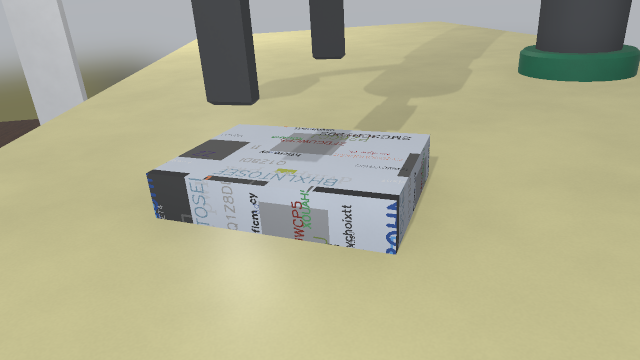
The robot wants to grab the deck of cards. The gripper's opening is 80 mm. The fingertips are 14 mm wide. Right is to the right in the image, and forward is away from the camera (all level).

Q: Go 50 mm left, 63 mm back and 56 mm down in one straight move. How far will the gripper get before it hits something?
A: About 54 mm
